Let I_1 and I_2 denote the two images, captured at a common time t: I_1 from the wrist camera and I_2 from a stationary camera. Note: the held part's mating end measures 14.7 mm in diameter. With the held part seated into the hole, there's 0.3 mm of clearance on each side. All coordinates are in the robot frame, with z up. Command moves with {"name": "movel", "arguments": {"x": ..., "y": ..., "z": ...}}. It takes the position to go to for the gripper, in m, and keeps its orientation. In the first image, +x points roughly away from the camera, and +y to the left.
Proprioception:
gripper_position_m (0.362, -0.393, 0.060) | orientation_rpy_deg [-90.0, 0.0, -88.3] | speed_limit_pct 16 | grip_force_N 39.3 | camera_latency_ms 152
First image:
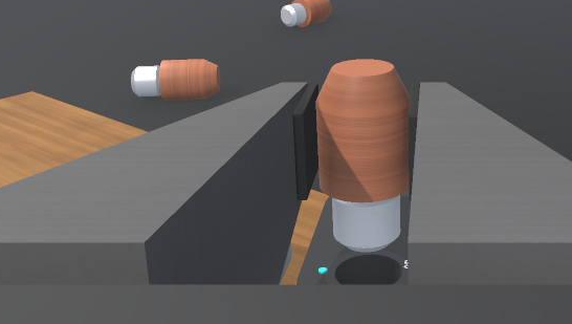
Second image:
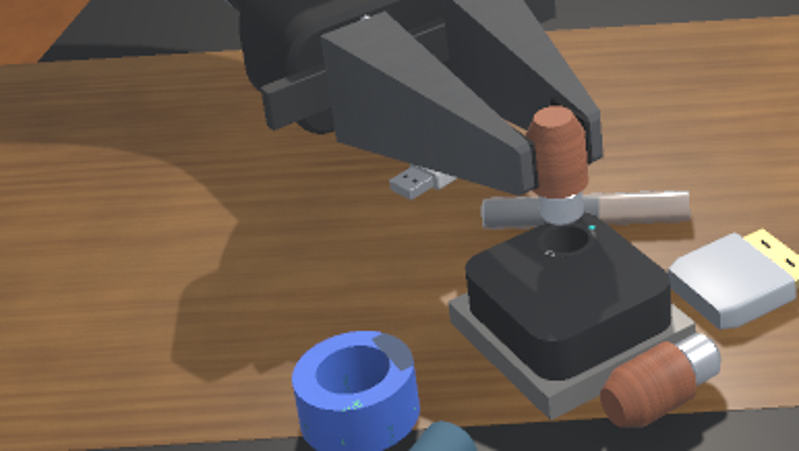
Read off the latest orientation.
[-90.0, 0.0, -88.3]
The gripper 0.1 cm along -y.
{"name": "movel", "arguments": {"x": 0.362, "y": -0.394, "z": 0.060}}
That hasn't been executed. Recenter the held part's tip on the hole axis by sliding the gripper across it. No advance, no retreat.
{"name": "movel", "arguments": {"x": 0.363, "y": -0.393, "z": 0.060}}
